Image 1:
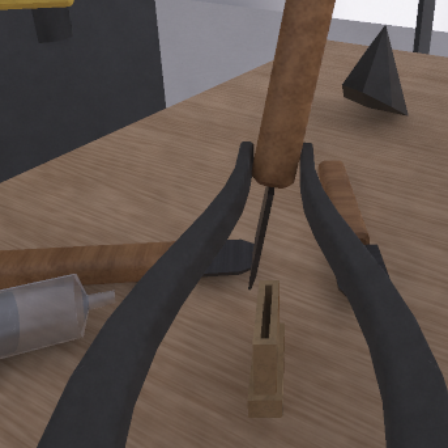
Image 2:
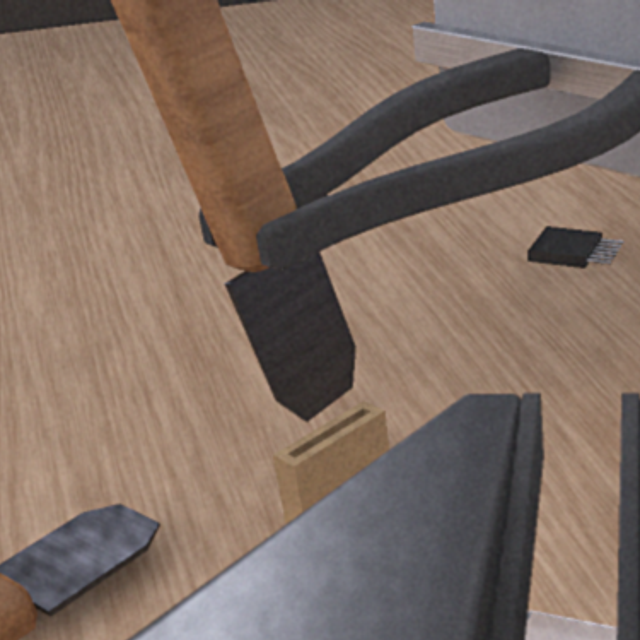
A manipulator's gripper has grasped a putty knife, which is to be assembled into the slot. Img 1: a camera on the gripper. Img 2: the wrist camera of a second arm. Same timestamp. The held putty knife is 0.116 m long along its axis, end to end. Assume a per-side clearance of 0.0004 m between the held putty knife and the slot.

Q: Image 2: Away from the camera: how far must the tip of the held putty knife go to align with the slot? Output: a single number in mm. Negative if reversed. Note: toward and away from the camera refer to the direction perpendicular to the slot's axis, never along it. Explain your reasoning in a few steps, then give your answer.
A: Image 2: tip at (329, 404), slot at (330, 432)
Image 1: tip at (251, 276), slot at (266, 309)
Let g be the gap along the axis, d the offset away from image 2's camera, and s the offset to the right in image 2
s ≈ 0.7 mm
In image 2 it looks 6.1 mm out along the axis: 0.84 g + 0.54 d = 6.1
In image 1 it looks 10.7 mm out along the axis: 0.72 g - 0.47 d - 0.51 s = 10.7
Solving: g = 11.3 mm, d = -6.2 mm
Answer: 6.2

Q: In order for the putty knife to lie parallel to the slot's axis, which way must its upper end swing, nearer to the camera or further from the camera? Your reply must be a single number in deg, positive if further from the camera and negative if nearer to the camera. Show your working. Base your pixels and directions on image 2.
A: If it were straight, the putty knife would be seen about 59° from end-on
It's seen about 64° from end-on
Its upper end leans 64 - 59 = 5° further from the camera, so its tip points nearer to the camera
Answer: -5
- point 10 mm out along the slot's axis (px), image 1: (266, 286)
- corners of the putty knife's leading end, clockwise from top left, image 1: (251, 264), (253, 264), (250, 290), (248, 289)
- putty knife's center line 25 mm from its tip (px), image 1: (265, 209)
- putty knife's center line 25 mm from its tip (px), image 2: (288, 303)
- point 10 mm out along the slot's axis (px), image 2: (324, 395)
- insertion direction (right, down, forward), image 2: [0.02, 0.80, 0.60]
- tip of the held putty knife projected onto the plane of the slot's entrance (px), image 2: (335, 446)
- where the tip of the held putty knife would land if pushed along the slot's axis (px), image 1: (251, 302)

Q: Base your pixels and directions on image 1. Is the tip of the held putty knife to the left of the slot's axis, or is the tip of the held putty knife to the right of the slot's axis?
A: left
